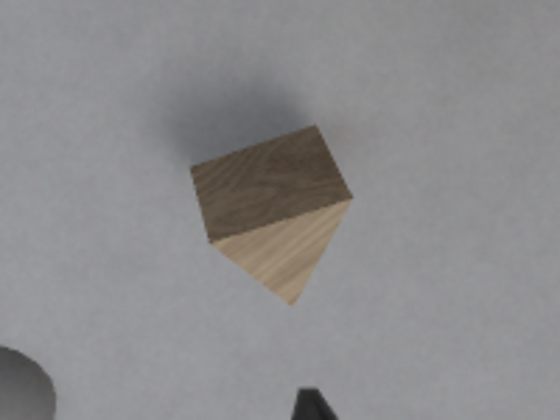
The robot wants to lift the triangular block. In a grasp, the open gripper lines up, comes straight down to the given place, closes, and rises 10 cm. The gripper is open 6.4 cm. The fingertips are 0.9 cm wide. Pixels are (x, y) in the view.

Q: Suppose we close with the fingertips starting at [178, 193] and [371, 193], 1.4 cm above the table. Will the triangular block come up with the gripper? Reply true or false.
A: true
